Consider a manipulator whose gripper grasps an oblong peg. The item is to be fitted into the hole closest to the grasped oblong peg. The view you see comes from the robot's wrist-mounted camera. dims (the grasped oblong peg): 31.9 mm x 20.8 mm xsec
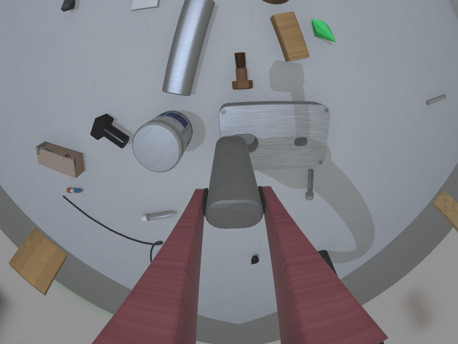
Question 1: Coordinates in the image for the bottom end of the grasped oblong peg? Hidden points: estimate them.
[231, 145]

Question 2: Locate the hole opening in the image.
[242, 144]

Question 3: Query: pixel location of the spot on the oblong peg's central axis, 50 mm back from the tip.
[232, 167]

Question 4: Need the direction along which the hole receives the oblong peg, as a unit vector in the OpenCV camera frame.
[0.01, -0.48, 0.88]

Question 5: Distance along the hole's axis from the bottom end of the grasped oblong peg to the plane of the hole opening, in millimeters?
Unclear at this size: roughly 0 to 10 mm. A closer look would settle it.

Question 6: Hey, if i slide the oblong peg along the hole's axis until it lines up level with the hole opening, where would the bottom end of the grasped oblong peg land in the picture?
[231, 145]

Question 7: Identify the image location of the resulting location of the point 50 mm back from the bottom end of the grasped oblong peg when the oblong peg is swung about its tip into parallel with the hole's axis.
[232, 167]
